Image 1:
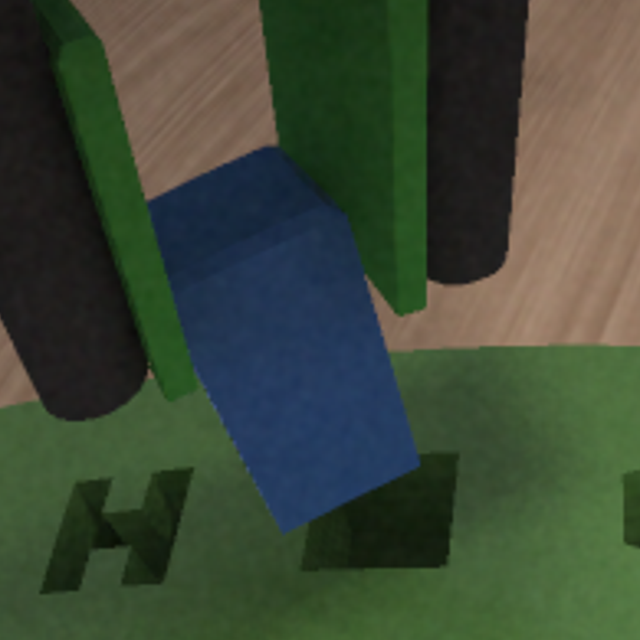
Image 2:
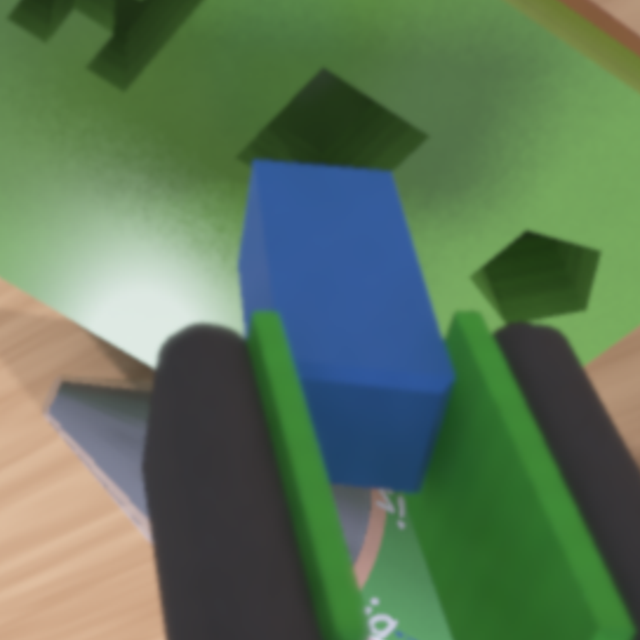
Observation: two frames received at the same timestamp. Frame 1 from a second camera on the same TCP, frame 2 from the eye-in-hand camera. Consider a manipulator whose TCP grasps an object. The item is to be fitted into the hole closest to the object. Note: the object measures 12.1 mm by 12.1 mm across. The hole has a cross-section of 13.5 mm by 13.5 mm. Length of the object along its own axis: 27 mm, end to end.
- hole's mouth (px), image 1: (381, 509)
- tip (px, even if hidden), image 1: (325, 459)
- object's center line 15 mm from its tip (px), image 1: (272, 331)
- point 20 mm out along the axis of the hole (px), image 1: (326, 357)
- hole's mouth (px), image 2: (330, 147)
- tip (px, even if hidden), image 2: (310, 213)
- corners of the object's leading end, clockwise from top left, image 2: (261, 163), (377, 173), (357, 262), (246, 252)
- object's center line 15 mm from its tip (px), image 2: (332, 325)
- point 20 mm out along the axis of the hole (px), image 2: (362, 278)
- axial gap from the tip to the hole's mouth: 10 mm
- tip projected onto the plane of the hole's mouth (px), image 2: (298, 151)
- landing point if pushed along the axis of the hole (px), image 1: (354, 530)
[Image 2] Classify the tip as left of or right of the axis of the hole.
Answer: left
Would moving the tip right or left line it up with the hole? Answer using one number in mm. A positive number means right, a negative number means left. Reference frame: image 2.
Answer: 3
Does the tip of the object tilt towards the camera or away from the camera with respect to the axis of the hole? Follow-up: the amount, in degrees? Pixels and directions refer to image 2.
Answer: 0°
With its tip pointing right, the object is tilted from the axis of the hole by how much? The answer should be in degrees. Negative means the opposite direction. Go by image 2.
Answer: 0
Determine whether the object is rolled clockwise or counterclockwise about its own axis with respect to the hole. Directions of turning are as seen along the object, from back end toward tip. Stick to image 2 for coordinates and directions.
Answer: counterclockwise
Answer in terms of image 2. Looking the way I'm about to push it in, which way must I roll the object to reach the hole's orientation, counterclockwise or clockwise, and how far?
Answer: Clockwise, 31°.
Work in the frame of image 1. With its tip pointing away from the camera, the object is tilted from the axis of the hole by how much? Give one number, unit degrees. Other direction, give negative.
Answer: 0
